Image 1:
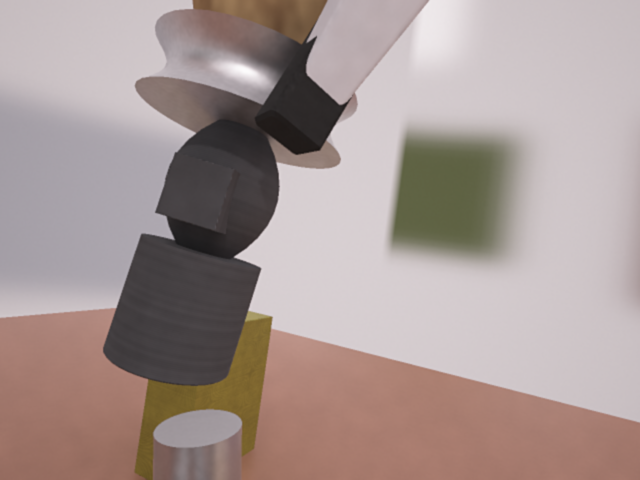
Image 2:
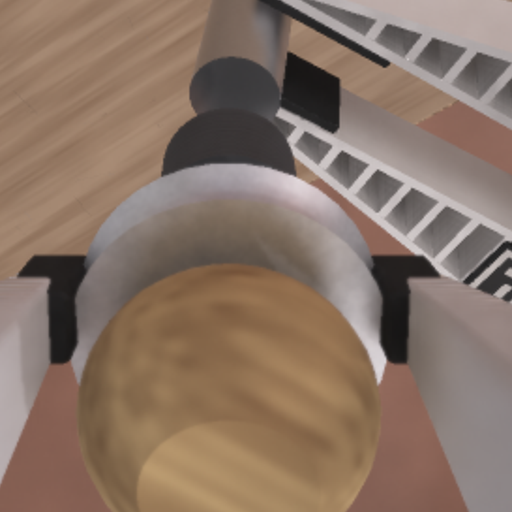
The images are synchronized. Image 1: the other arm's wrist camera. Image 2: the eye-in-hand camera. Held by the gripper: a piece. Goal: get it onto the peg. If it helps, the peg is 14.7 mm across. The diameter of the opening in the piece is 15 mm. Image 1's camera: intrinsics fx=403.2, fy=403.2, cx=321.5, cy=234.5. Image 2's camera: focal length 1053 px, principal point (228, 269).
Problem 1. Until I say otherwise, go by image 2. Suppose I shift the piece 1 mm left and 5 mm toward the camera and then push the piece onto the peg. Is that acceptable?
Not yet. Tilt the piece's rear end 4° left and 17° away from the camera, pivoting on its leading end. Then make that move, and push it straight on.
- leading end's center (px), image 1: (168, 360)
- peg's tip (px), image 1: (199, 426)
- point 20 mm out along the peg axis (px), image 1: (200, 311)
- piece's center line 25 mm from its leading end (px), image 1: (214, 218)
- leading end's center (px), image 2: (228, 170)
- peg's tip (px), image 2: (234, 96)
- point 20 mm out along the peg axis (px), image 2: (219, 174)
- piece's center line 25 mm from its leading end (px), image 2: (228, 242)
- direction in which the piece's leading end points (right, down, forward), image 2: [0.00, -0.47, 0.88]
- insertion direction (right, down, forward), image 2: [0.12, -0.68, 0.72]
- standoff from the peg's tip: 12 mm
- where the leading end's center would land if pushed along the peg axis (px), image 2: (237, 124)
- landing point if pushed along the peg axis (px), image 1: (167, 434)
